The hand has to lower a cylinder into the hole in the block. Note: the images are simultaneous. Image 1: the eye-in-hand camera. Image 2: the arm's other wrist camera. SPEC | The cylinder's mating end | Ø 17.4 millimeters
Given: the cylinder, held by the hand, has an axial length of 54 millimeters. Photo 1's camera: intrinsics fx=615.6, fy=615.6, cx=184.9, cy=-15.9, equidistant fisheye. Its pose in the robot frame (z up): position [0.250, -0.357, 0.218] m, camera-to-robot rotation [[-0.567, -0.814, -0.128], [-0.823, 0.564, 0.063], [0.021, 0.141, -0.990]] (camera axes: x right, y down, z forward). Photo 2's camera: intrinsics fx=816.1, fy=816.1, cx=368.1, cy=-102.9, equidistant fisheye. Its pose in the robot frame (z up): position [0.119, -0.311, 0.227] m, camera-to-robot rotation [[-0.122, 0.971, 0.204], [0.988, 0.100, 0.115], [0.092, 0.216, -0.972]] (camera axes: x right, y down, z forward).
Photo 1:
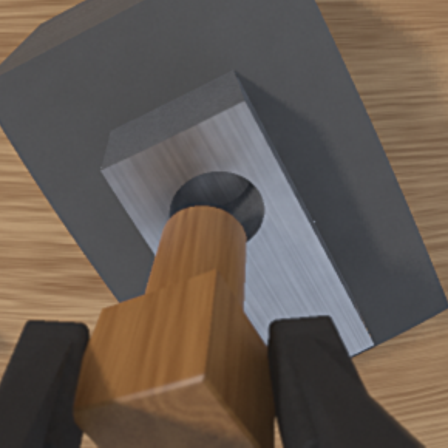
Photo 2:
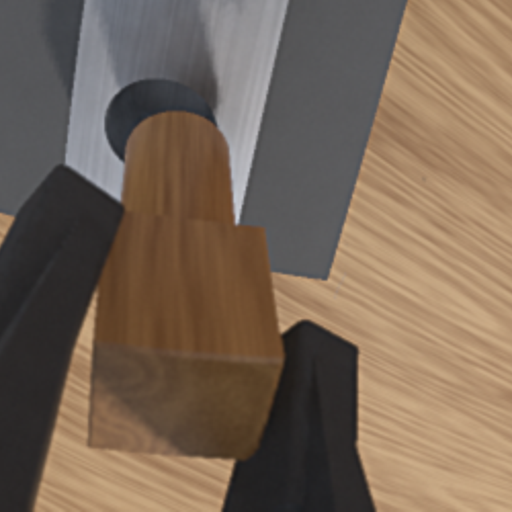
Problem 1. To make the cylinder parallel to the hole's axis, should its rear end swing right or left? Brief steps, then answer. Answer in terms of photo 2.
Leading end at (177, 152)
50 mm back along its center line: (178, 383)
If it were straight, that would be at (131, 362)
The difference has a component of 51.8 px right
At about 8.59 px/mm, that's 51.8 / 8.59 = 6.0 mm
Its rear end leans asin(6.0 / 50) = 7° that way, so its leading end points left
So: left

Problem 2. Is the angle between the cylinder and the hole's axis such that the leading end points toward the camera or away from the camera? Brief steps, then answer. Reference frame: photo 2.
Leading end at (177, 152)
50 mm back along its center line: (178, 383)
If it were straight, that would be at (131, 362)
The difference has a component of 12.3 px away from the camera
At about 5.53 px/mm, that's 12.3 / 5.53 = 2.2 mm
Its rear end leans asin(2.2 / 50) = 3° that way, so its leading end points toward the camera
So: toward

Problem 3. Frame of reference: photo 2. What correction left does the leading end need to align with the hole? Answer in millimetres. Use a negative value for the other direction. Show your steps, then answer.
Leading end at (177, 152), hole at (160, 130)
Gap along the axis ≈ 7.1 mm
Pushed straight in, it lands at (182, 132)
Its miss has a component of 21.7 px right
Scale that way ≈ 5.7 px/mm
Offset = 21.7 / 5.7 = 3.8 mm
So: 3.8
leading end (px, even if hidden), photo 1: (204, 240)
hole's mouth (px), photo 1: (217, 213)
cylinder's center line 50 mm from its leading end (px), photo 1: (173, 422)
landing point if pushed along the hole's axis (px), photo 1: (202, 223)
